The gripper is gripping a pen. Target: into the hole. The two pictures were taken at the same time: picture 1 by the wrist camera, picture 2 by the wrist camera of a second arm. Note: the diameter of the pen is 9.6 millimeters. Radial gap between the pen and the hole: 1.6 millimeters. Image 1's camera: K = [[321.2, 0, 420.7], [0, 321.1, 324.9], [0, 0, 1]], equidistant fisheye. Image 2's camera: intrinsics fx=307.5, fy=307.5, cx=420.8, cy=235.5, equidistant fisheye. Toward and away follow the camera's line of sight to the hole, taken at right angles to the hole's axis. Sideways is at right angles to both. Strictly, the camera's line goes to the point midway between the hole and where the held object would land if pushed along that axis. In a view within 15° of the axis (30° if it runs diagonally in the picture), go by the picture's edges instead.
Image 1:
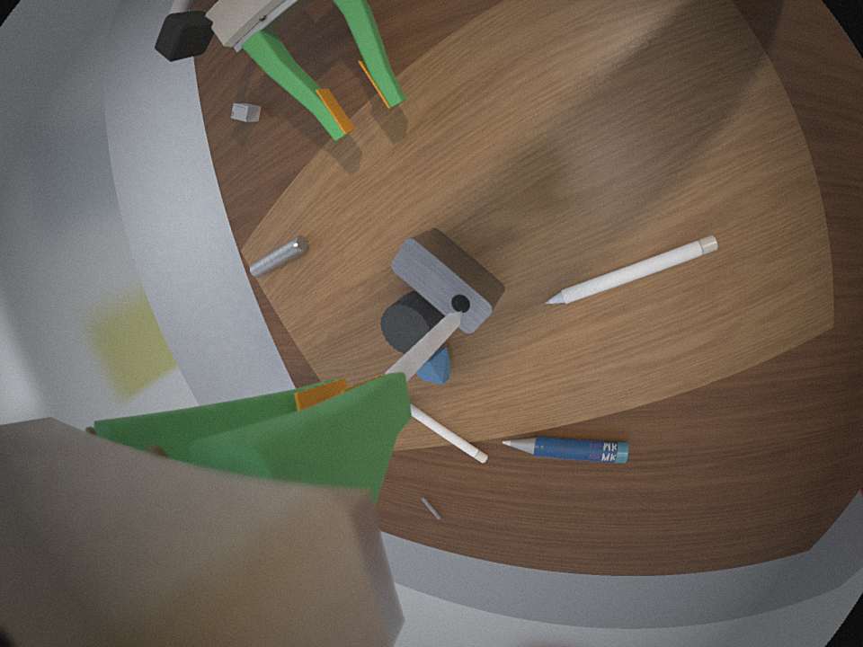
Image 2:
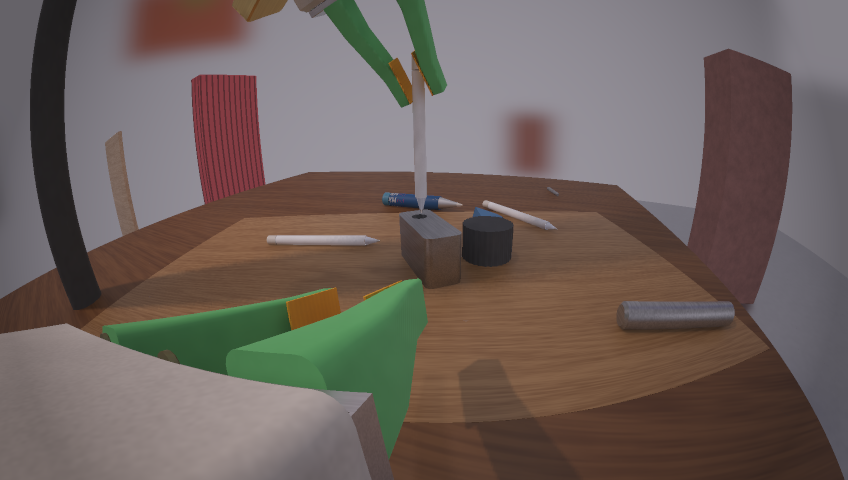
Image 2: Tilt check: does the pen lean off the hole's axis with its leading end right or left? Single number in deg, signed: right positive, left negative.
-1

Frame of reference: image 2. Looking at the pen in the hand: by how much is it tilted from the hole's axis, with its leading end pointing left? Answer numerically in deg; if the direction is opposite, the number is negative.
+1

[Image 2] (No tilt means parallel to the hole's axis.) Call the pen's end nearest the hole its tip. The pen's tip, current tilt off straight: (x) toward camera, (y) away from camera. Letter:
y

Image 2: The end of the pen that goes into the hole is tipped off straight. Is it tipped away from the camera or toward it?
away

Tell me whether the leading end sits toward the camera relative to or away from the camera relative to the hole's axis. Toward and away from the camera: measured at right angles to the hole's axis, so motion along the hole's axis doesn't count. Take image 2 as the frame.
away

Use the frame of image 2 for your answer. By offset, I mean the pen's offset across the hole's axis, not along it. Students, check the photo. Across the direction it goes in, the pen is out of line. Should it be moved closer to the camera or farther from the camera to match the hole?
Closer

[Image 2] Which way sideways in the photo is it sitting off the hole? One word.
right
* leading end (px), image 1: [461, 311]
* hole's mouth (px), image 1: [460, 303]
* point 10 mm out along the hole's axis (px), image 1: [455, 310]
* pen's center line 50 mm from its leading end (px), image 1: [425, 348]
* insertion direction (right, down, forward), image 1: [0.43, -0.44, 0.79]
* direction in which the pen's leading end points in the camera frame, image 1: [0.47, -0.40, 0.79]
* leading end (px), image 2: [421, 213]
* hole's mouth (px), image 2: [419, 216]
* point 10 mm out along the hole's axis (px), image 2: [419, 204]
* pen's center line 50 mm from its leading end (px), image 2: [420, 152]
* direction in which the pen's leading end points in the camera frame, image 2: [0.02, 0.92, 0.39]
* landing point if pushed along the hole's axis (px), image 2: [421, 214]
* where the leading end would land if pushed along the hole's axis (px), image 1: [462, 310]

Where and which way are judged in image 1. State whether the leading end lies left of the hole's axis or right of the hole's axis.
right

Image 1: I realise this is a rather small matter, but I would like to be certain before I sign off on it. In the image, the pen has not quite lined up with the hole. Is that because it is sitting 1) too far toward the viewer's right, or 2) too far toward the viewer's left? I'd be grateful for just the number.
1
